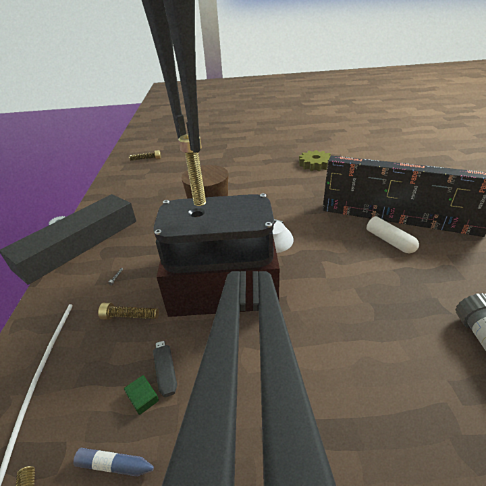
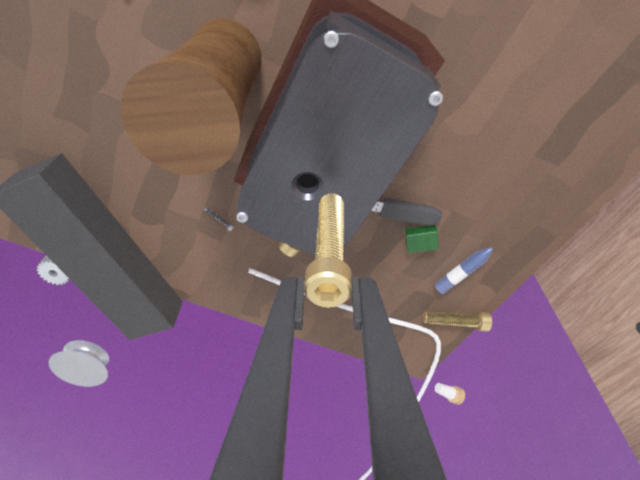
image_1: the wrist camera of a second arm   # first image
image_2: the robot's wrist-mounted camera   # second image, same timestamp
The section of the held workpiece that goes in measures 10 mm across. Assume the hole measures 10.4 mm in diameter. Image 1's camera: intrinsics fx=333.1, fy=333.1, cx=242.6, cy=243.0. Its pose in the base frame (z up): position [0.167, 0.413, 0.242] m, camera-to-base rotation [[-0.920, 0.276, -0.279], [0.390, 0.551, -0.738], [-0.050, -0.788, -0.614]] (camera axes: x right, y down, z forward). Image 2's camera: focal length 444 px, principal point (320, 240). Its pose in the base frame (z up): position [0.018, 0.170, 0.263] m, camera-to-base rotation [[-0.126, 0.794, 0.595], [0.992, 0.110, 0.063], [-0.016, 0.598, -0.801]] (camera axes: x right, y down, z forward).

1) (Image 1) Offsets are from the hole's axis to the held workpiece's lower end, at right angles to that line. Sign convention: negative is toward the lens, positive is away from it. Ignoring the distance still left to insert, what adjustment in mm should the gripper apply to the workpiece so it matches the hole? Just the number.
10

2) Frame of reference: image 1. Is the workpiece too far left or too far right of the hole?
right

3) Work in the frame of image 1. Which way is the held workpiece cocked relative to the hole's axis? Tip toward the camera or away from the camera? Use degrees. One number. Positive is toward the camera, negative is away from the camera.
+1
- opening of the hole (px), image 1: (196, 212)
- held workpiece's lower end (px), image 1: (199, 203)
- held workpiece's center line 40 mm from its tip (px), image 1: (192, 155)
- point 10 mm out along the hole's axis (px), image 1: (195, 202)
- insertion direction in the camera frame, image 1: [0.05, 0.79, 0.61]
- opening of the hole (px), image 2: (307, 186)
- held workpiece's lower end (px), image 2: (331, 203)
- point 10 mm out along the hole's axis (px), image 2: (306, 198)
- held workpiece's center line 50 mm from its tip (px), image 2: (328, 284)
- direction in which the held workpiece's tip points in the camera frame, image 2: [0.04, -0.60, 0.80]
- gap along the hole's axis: 14 mm
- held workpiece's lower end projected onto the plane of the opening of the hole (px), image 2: (331, 185)
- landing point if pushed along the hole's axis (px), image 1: (202, 218)

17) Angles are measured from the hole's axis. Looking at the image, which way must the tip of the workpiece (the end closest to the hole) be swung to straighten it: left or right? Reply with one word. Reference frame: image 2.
left

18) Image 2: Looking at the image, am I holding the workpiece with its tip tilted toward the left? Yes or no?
No
